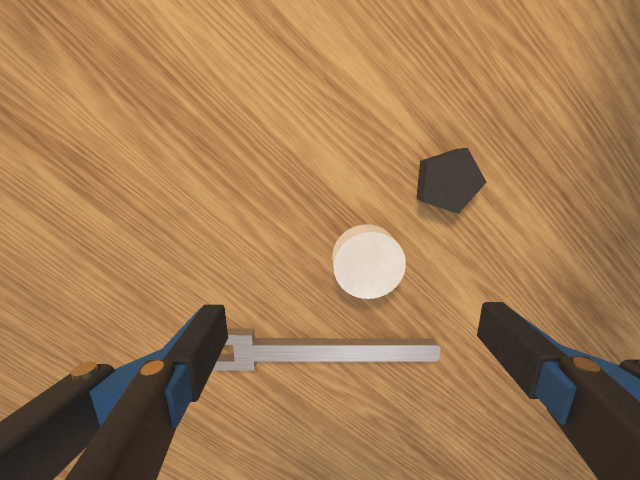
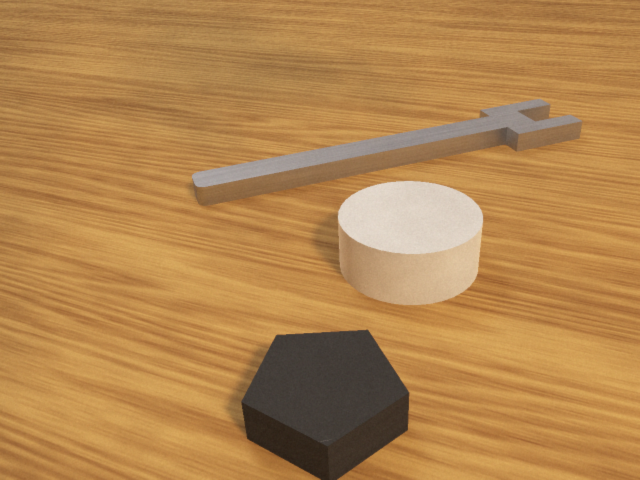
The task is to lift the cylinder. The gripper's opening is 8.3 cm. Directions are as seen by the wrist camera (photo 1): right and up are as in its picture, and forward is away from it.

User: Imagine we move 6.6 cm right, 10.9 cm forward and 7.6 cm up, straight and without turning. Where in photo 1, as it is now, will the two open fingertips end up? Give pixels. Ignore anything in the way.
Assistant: [369, 171] and [486, 170]

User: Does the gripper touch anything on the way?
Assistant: No

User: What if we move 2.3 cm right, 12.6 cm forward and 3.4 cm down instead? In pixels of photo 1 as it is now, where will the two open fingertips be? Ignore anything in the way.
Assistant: [309, 320] and [418, 319]

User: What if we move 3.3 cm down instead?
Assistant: [226, 422] and [478, 420]

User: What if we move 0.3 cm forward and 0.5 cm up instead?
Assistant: [229, 305] and [473, 303]
